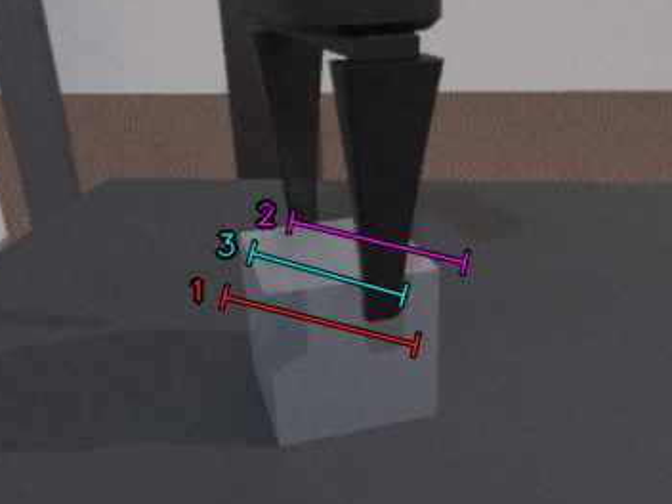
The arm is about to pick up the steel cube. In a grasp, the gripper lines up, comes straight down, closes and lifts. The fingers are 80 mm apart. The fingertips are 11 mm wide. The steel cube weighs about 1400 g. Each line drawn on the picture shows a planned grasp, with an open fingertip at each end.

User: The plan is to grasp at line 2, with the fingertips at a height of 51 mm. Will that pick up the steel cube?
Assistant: No
